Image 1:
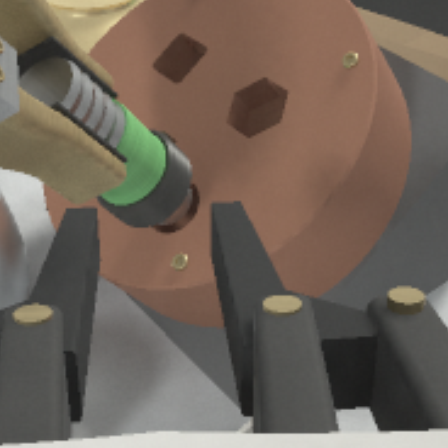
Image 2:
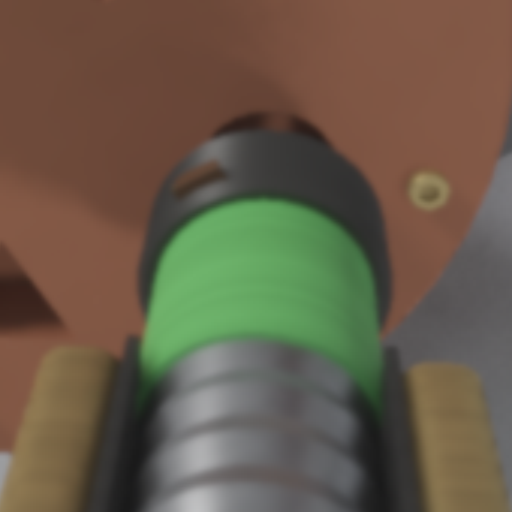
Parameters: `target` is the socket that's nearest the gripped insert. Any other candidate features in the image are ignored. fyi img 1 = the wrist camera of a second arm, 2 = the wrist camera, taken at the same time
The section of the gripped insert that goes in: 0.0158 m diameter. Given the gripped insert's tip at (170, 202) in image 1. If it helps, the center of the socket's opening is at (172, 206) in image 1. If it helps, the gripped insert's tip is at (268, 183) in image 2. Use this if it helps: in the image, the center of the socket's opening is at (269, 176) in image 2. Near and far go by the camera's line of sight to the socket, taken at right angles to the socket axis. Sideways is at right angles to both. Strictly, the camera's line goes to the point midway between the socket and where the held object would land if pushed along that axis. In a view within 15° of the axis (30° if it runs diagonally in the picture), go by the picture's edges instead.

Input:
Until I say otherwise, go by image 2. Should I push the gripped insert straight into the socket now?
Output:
Yes. It's lined up and straight, so guide it straight in.
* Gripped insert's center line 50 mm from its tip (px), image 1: (76, 121)
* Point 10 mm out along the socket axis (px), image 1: (156, 192)
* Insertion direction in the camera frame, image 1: [0.52, 0.46, 0.72]
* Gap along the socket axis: 2 mm
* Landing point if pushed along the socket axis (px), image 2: (269, 174)
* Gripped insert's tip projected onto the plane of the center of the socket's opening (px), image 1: (173, 205)
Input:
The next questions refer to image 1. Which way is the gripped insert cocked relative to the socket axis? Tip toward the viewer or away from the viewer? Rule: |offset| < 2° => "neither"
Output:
neither
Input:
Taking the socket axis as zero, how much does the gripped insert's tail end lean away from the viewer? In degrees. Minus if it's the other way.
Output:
0
